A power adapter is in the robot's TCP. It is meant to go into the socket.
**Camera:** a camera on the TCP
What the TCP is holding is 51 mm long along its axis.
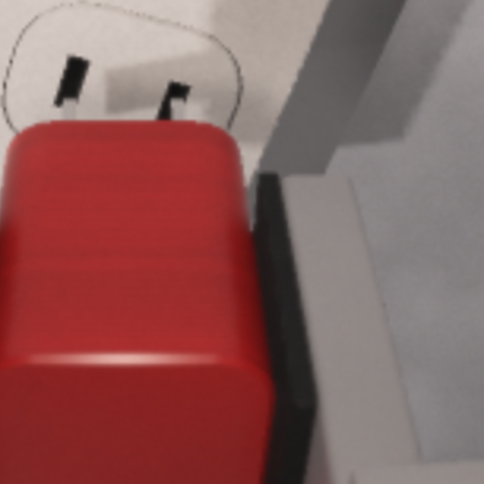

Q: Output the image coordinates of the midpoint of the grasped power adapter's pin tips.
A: [123, 119]
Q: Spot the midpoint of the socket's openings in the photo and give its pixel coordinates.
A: [121, 95]
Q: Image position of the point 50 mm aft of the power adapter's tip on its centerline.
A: [123, 440]
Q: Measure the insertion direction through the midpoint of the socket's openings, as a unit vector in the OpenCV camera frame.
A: [0.00, -0.57, 0.82]
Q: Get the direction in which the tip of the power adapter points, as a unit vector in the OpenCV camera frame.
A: [0.00, -0.57, 0.82]
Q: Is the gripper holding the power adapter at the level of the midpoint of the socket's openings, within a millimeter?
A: no
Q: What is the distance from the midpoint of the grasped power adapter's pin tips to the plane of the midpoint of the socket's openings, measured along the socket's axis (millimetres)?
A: 4.5 mm
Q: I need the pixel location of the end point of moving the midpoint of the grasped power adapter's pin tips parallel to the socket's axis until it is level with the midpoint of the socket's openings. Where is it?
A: [123, 99]
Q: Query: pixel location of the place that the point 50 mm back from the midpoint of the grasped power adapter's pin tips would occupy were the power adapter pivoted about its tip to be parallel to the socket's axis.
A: [123, 440]
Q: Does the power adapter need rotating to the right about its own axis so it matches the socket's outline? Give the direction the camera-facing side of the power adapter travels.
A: yes
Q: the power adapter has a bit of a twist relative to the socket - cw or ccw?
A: ccw
